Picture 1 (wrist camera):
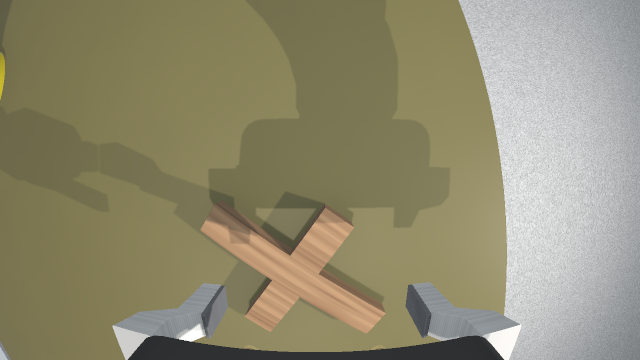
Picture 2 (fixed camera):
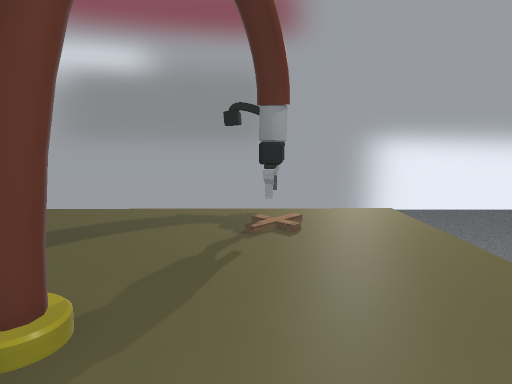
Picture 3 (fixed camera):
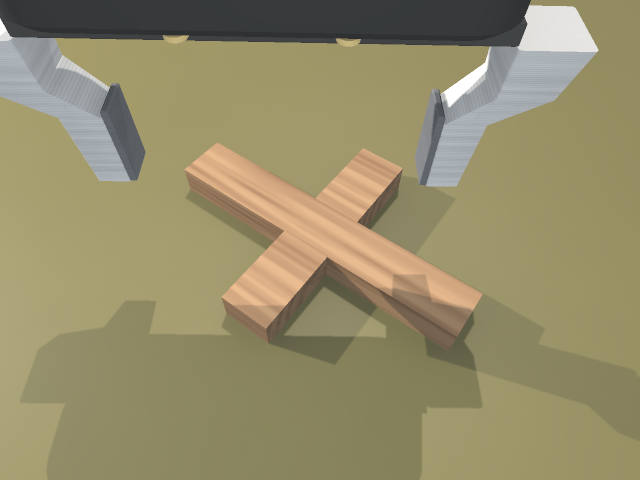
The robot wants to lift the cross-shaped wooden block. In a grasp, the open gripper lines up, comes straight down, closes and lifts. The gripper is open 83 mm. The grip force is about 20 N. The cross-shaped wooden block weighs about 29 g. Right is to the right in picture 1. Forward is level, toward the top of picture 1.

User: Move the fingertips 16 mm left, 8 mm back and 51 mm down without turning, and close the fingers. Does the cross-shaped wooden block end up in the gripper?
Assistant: Yes

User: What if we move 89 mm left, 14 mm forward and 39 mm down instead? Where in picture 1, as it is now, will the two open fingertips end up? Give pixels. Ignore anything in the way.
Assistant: [124, 232] and [235, 239]

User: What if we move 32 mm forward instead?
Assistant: [219, 231] and [413, 230]

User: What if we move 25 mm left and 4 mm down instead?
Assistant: [183, 286] and [351, 294]

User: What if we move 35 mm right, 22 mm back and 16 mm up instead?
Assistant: [302, 359] and [476, 341]
